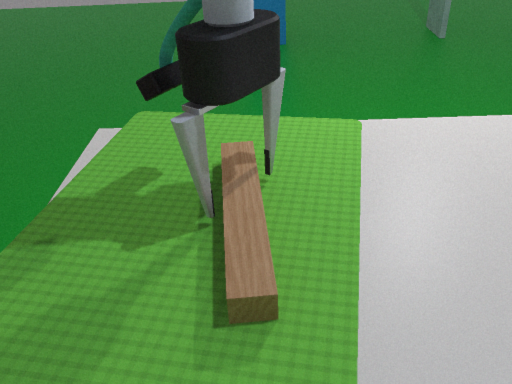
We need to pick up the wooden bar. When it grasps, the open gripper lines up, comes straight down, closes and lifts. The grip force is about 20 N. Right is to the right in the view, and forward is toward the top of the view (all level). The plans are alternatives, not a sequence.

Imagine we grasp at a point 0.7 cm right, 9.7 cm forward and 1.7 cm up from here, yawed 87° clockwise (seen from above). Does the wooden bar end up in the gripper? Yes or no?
No

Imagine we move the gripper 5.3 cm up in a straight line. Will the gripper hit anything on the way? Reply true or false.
false

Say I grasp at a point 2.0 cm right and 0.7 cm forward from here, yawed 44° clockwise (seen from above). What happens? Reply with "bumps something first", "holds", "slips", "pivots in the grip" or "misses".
holds

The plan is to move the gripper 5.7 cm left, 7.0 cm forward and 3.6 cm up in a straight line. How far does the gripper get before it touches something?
About 1.9 cm

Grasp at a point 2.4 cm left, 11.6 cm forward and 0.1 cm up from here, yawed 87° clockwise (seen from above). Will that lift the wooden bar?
No

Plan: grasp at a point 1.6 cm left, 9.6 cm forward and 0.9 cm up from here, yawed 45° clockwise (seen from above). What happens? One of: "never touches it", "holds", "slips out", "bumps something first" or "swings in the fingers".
never touches it

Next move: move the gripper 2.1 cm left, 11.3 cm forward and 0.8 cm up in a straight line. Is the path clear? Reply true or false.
true

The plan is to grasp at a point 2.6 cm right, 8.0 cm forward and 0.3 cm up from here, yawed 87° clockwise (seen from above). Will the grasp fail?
Yes

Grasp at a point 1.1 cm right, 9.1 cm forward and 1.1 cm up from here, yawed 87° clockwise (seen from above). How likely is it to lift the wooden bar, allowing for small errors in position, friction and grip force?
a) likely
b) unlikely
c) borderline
b

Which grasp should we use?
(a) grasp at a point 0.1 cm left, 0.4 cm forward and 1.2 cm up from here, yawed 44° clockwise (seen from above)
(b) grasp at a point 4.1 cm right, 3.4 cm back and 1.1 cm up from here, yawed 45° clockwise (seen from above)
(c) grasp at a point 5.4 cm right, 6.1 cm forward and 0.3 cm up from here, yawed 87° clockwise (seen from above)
(a)

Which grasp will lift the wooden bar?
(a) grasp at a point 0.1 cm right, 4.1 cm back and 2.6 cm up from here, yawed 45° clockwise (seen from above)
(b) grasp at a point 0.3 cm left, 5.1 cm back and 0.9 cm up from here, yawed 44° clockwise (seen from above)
(b)

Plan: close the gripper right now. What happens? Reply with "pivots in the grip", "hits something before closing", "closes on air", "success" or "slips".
pivots in the grip
